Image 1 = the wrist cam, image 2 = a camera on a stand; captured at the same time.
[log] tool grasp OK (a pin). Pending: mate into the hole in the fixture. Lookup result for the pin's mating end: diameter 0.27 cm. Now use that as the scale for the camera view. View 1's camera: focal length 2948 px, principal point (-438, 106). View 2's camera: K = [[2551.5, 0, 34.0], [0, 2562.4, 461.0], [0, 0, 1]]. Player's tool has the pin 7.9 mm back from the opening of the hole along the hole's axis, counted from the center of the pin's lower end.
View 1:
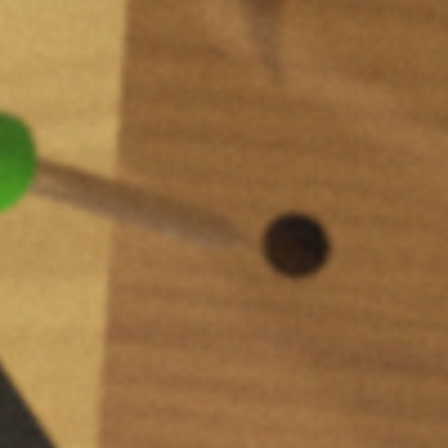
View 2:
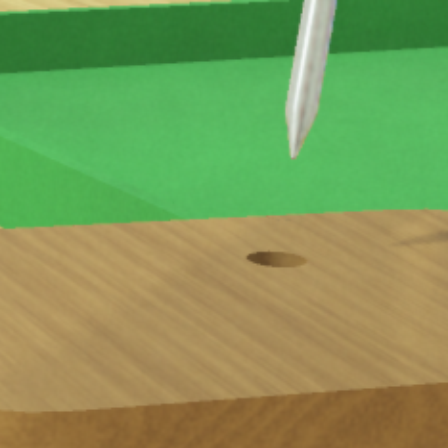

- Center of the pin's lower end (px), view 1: (248, 241)
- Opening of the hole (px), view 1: (295, 245)
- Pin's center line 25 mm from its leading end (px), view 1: (32, 174)
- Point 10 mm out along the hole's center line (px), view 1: (269, 275)
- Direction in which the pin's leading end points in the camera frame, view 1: [0.72, 0.20, 0.66]
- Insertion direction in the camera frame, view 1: [0.41, -0.17, 0.90]
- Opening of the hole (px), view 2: (276, 259)
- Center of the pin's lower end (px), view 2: (293, 158)
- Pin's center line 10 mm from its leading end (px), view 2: (312, 46)
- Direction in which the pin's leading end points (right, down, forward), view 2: [-0.18, 0.96, -0.19]
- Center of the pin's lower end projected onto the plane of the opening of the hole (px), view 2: (285, 251)
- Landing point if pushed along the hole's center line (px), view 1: (269, 218)
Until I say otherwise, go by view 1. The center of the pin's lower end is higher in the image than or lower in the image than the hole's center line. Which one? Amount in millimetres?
Higher, 1.9 mm
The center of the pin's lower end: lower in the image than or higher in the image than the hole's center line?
Higher
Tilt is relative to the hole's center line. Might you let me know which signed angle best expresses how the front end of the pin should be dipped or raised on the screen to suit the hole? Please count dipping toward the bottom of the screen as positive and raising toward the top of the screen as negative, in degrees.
-19°
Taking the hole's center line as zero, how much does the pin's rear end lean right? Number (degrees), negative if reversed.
-24
